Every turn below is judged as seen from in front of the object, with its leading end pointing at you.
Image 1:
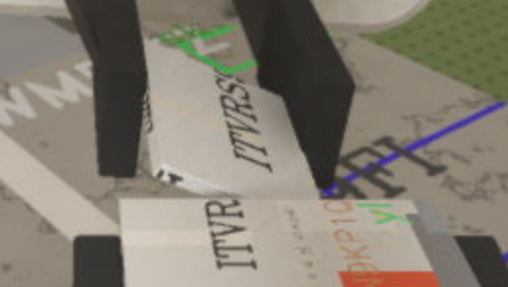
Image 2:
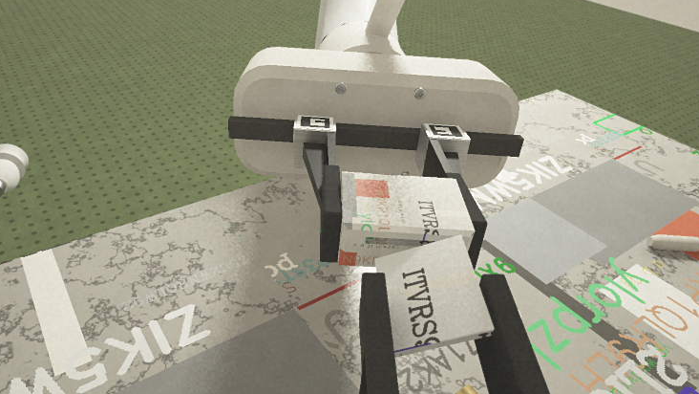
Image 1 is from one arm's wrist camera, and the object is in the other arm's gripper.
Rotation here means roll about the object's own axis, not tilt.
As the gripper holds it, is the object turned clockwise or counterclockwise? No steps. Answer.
Clockwise
